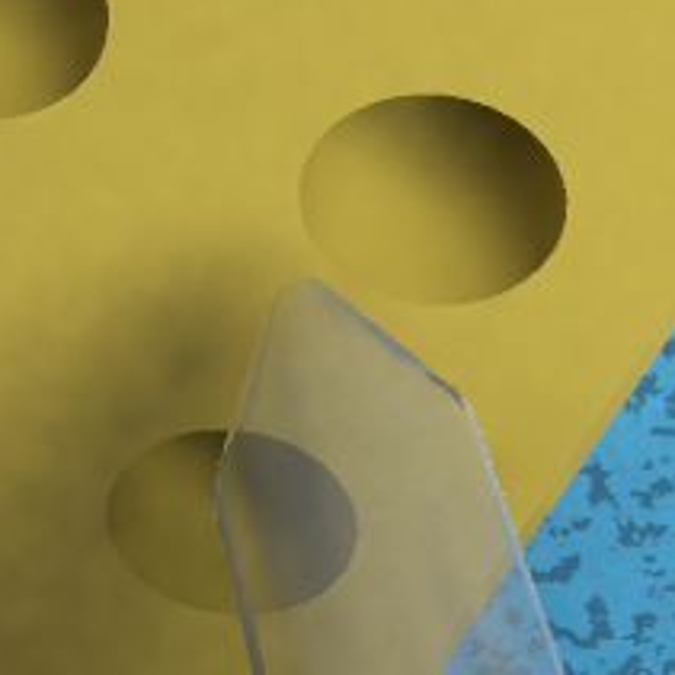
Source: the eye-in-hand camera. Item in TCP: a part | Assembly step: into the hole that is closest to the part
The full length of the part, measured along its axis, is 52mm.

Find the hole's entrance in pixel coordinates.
(432, 202)
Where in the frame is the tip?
(300, 302)
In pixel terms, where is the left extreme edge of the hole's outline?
(299, 182)
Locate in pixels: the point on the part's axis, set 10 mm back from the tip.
(346, 464)
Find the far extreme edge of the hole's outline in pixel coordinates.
(415, 304)
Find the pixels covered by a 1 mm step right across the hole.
20.9
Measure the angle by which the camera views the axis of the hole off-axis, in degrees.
40.7
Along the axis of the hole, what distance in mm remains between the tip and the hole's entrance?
8 mm
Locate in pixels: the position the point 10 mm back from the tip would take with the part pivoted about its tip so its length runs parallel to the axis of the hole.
(270, 468)
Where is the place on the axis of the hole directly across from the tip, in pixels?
(417, 317)
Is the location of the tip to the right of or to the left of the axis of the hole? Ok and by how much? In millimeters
5 mm left
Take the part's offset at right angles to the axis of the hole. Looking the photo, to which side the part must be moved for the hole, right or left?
Right
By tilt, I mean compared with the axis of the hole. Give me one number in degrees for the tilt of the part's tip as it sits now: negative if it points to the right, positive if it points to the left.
+18.5°
